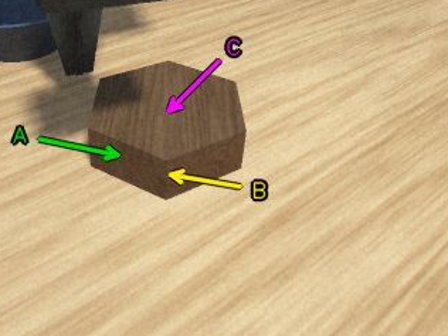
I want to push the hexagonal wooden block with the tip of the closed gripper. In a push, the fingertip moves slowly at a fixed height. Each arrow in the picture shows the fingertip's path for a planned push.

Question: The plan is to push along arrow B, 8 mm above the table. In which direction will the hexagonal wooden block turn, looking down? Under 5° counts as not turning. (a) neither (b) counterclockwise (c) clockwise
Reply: c
